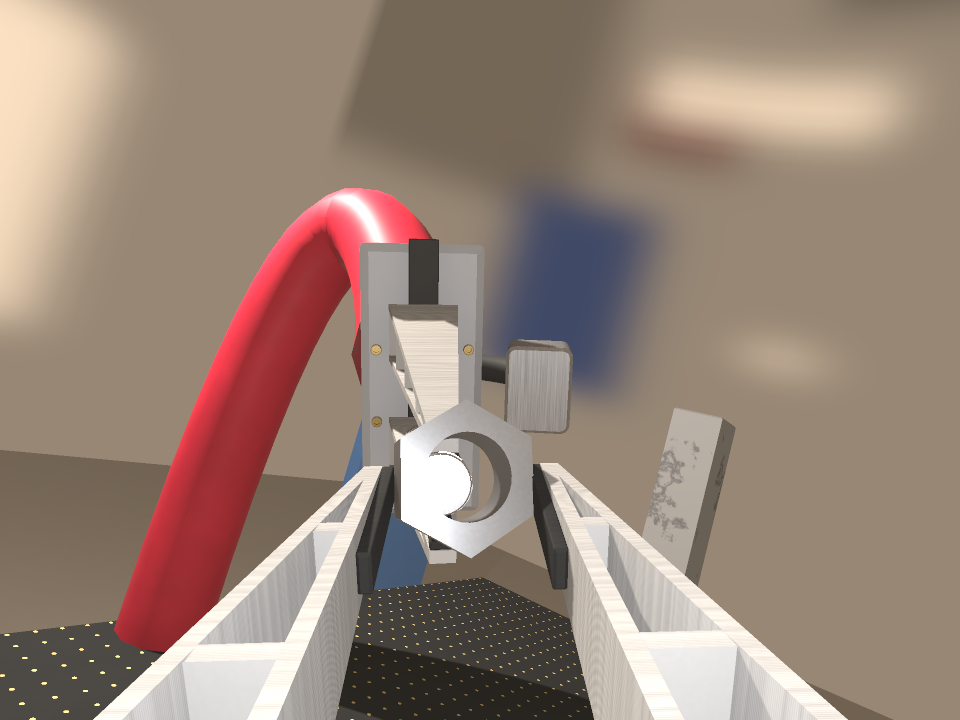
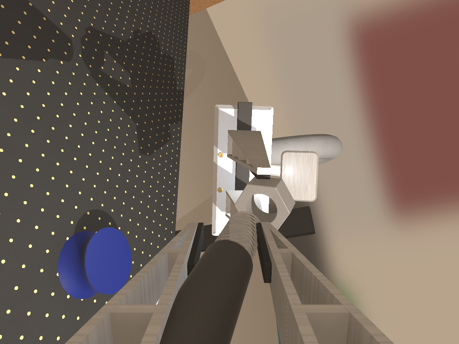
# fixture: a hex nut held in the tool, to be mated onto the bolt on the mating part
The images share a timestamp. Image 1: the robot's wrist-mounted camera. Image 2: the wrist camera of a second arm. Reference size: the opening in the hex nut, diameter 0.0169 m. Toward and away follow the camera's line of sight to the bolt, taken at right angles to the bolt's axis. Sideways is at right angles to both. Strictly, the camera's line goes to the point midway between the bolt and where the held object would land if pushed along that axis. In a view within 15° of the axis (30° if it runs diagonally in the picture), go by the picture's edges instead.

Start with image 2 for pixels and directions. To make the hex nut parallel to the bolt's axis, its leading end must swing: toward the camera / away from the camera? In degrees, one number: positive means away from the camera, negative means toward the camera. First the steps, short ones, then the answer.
Leading end at (260, 209)
10 mm back along its center line: (266, 201)
If it were straight, that would be at (263, 203)
The difference has a component of 2.6 px toward the camera
At about 1.74 px/mm, that's 2.6 / 1.74 = 1.5 mm
Its back end leans asin(1.5 / 10) = 9° that way, so its leading end points away from the camera
Final answer: -9

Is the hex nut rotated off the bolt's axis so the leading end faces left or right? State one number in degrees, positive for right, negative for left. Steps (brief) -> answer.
Leading end at (260, 209)
10 mm back along its center line: (266, 201)
If it were straight, that would be at (263, 203)
The difference has a component of 2.2 px right
At about 1.87 px/mm, that's 2.2 / 1.87 = 1.2 mm
Its back end leans asin(1.2 / 10) = 7° that way, so its leading end points left
Final answer: -7

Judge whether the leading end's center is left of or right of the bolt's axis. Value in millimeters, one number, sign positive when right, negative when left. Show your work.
Leading end at (260, 209), bolt at (245, 227)
Gap along the axis ≈ 20.4 mm
Pushed straight on, it lands at (254, 224)
Its miss has a component of 7.7 px right
Scale that way ≈ 2.27 px/mm
Offset = 7.7 / 2.27 = 3.4 mm
Final answer: +3.4

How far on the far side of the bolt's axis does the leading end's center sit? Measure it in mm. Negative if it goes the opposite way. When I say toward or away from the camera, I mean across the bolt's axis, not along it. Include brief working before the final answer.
Leading end at (260, 209), bolt at (245, 227)
Gap along the axis ≈ 20.4 mm
Pushed straight on, it lands at (254, 224)
Its miss has a component of 6.1 px toward the camera
Scale that way ≈ 2.05 px/mm
Offset = 6.1 / 2.05 = 3.0 mm
Final answer: -3.0

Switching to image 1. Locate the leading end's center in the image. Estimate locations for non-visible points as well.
(455, 478)

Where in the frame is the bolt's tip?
(440, 484)

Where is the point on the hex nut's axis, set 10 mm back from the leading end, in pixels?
(464, 477)

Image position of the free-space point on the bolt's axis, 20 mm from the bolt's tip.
(447, 498)

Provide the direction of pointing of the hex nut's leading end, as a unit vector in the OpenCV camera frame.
[-0.23, 0.22, 0.95]

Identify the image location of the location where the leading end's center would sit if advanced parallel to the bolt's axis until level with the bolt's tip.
(447, 467)

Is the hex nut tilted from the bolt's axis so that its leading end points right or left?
left
